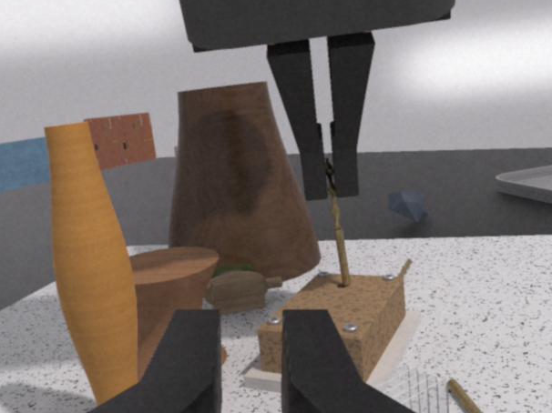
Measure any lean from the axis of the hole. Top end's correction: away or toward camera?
toward

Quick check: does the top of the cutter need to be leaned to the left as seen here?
No.

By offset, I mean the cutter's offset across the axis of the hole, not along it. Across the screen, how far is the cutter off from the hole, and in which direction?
2.2 mm to the right

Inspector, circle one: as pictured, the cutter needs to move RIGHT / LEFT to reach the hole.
Left
